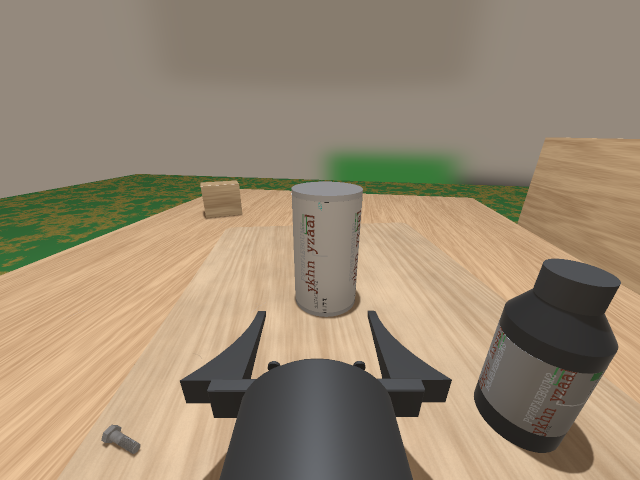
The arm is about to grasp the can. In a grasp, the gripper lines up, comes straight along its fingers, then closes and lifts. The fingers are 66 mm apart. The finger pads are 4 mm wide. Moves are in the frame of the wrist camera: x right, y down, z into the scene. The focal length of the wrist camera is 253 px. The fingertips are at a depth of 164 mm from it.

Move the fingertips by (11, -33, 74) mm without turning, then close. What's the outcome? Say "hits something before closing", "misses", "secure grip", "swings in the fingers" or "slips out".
slips out

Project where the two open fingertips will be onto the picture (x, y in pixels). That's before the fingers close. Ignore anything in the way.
(294, 255) and (364, 255)

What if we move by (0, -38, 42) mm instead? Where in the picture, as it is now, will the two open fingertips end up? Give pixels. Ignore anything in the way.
(277, 251) and (357, 251)

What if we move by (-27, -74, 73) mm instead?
(253, 211) and (324, 212)

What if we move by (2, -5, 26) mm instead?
(276, 296) and (363, 296)

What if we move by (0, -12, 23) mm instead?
(272, 287) and (361, 287)
